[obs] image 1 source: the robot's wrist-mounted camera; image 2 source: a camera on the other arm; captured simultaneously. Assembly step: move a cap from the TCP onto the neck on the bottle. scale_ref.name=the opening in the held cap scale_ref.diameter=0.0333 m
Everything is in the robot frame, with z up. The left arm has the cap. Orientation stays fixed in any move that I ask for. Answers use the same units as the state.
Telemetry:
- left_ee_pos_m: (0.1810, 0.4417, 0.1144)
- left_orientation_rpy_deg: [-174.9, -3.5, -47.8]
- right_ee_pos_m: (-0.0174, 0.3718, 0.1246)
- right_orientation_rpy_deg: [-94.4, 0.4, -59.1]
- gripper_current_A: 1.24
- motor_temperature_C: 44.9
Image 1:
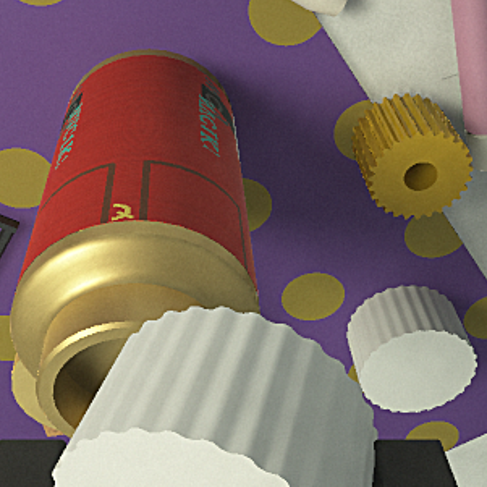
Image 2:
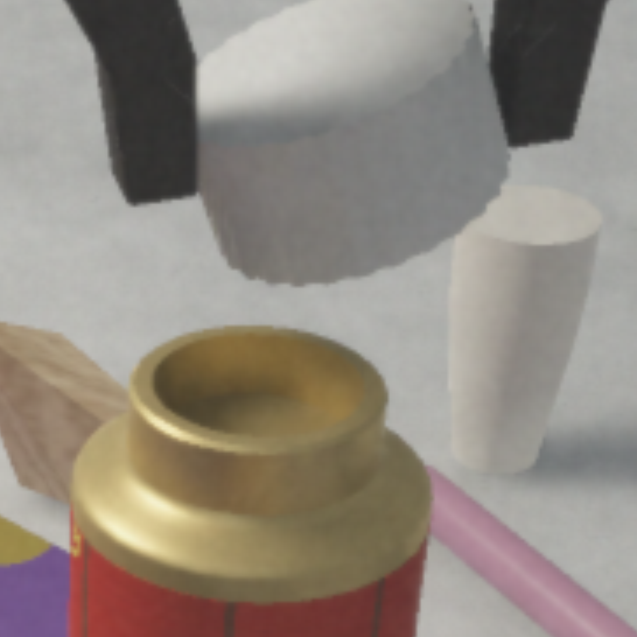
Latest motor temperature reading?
44.9 C
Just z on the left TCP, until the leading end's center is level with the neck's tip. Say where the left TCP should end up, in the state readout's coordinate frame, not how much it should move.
(0.1810, 0.4417, 0.0980)
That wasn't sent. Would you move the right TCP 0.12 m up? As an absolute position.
(-0.0174, 0.3718, 0.2446)
